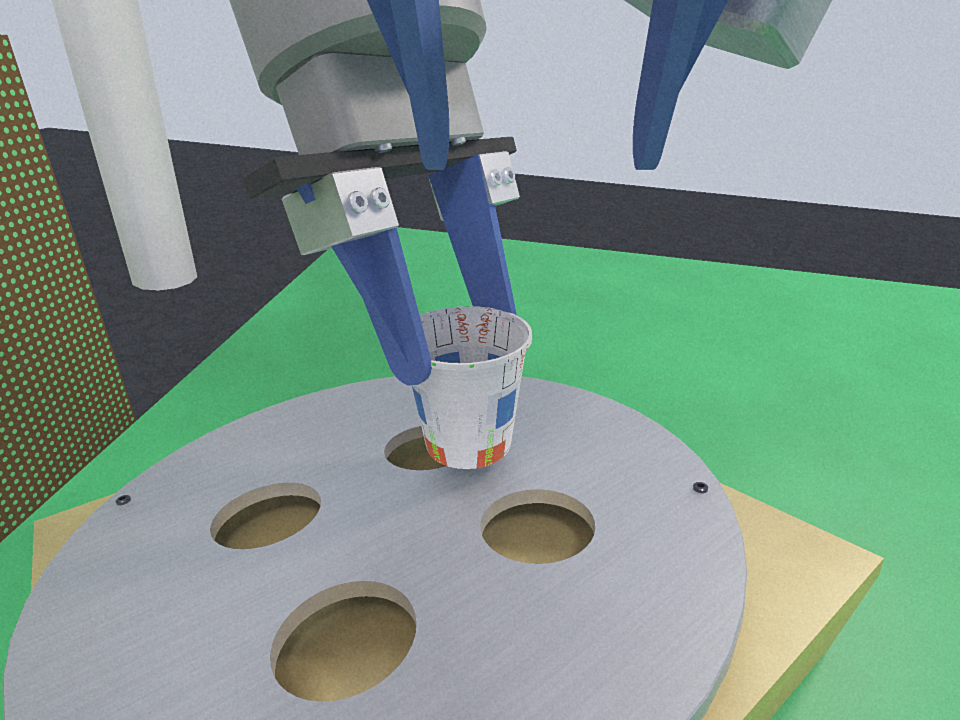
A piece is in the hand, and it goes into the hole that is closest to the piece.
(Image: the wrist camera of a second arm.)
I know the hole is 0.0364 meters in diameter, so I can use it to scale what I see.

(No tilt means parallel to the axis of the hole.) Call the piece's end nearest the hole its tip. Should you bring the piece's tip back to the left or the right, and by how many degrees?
The right, 2°
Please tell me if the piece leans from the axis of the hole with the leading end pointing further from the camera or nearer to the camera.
further
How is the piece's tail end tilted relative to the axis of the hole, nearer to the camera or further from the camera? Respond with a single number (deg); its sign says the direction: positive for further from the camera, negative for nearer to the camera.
-7
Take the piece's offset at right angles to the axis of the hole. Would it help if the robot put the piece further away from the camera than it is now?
Yes
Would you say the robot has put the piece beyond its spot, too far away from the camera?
No
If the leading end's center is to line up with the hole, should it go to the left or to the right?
left
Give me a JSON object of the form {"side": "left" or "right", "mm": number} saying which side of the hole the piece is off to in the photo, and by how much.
{"side": "right", "mm": 15.7}
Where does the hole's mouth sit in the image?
(428, 445)
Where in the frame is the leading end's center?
(468, 441)
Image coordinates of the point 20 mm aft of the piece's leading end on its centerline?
(466, 396)
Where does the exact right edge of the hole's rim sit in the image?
(472, 440)
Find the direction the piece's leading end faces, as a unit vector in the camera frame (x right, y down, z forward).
[0.02, 0.88, 0.47]
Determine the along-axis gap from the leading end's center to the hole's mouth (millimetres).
8.8
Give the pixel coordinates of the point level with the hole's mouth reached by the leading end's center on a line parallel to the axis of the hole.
(470, 461)
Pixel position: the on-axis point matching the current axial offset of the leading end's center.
(426, 426)
